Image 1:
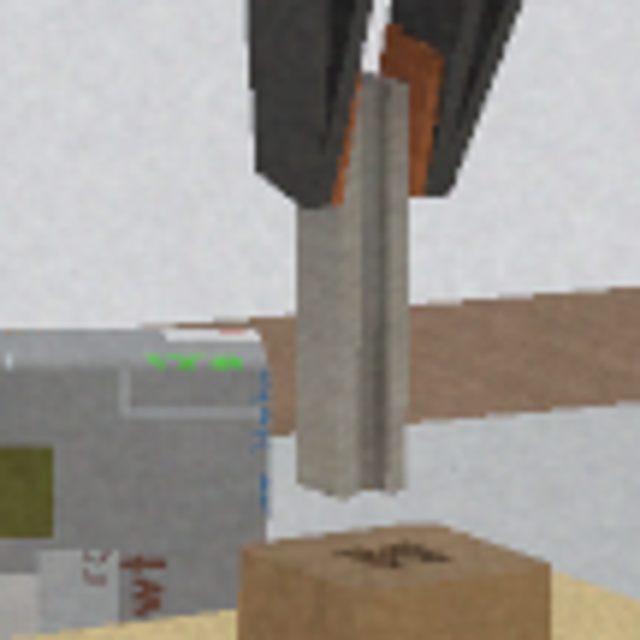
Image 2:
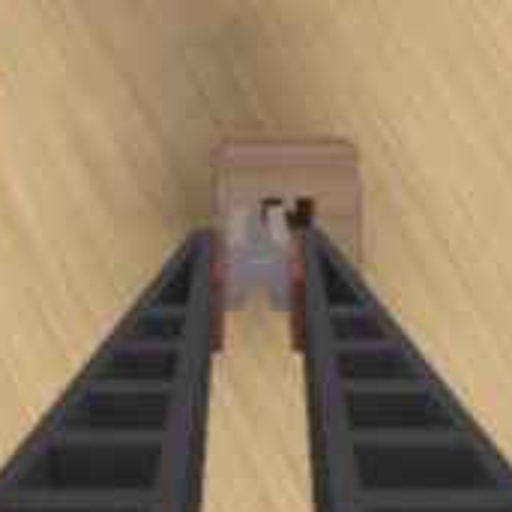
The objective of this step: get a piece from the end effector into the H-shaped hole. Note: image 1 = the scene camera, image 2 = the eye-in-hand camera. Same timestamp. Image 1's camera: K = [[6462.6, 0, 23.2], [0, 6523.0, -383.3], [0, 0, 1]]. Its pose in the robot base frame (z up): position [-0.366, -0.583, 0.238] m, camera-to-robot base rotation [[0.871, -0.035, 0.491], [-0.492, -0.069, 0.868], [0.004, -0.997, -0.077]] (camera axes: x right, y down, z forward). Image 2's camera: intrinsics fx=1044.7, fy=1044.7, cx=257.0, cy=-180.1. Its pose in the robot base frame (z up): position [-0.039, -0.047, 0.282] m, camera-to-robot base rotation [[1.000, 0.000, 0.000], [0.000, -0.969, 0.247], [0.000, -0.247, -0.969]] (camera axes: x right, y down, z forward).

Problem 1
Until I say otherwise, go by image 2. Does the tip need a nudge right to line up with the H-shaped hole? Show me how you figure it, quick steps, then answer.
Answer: Tip at (257, 232), H-shaped hole at (288, 225)
Gap along the axis ≈ 7.0 mm
Pushed straight in, it lands at (257, 226)
Its miss has a component of 31.3 px left
Scale that way ≈ 6.17 px/mm
Offset = 31.3 / 6.17 = 5.1 mm
=> yes
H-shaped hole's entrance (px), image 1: (394, 555)
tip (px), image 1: (351, 487)
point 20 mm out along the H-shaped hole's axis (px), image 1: (396, 347)
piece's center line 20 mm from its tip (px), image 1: (352, 278)
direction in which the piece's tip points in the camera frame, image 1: [0.00, 1.00, 0.08]
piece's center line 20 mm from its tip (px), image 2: (257, 251)
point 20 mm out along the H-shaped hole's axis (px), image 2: (292, 243)
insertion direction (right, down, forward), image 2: [0.00, 0.25, 0.97]
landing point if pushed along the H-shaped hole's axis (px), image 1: (350, 561)
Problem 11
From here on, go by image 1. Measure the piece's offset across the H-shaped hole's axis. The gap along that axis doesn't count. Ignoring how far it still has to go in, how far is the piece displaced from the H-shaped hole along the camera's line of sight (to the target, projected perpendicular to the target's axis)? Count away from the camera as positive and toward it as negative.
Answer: -2.8 mm
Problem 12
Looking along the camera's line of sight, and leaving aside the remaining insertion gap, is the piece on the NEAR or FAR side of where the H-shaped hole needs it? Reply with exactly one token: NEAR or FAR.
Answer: NEAR
